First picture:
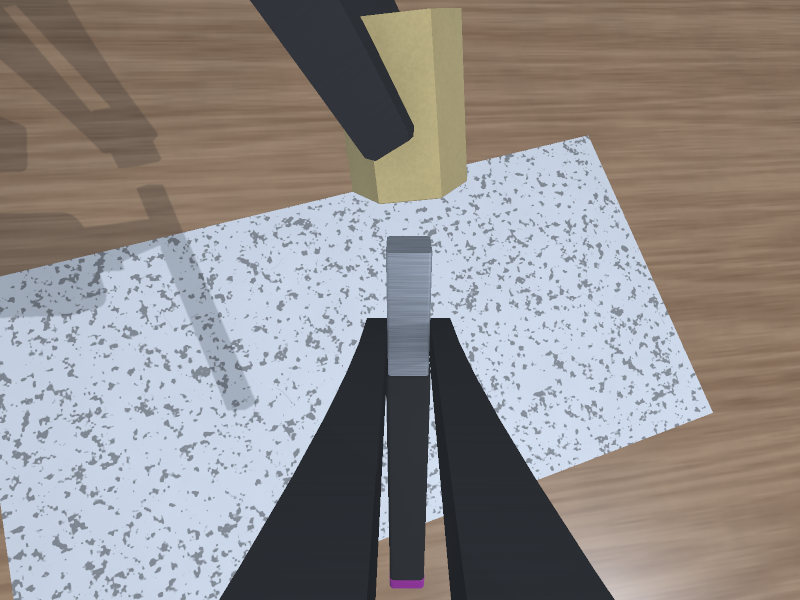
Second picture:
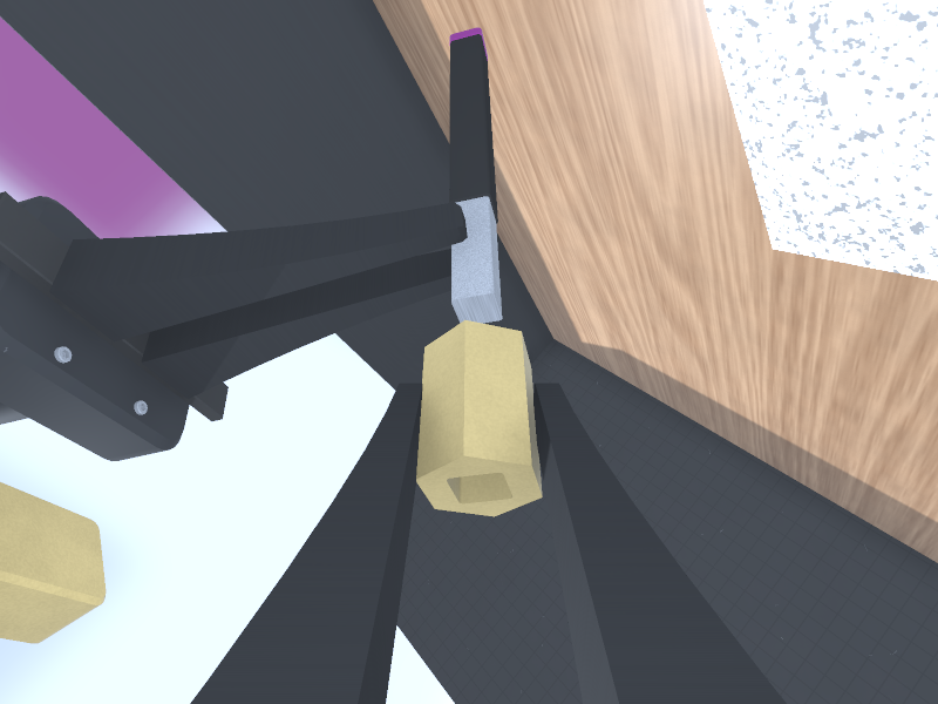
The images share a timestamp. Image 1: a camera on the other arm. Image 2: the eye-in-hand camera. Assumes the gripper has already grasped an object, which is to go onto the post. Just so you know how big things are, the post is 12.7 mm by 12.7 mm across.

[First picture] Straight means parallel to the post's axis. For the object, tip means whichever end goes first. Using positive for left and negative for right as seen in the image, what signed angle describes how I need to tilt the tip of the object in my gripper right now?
5.5°

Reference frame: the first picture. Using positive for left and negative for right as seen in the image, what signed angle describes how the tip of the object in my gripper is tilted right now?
-5.5°
